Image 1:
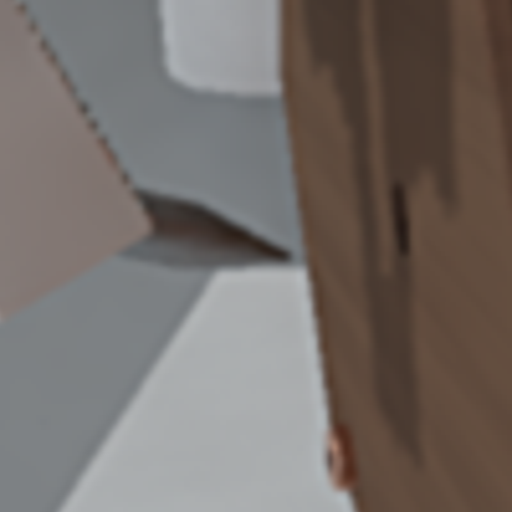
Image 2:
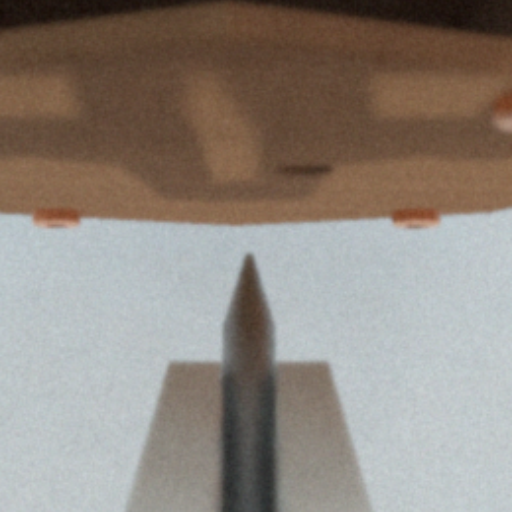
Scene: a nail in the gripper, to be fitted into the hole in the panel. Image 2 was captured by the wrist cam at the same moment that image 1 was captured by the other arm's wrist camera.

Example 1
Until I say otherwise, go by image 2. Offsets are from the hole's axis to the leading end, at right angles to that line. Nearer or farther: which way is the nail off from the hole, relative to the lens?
Farther
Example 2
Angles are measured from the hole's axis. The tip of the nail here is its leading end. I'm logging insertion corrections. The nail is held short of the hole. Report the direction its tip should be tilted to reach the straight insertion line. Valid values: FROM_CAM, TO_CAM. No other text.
TO_CAM
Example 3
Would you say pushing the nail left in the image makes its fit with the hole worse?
Yes
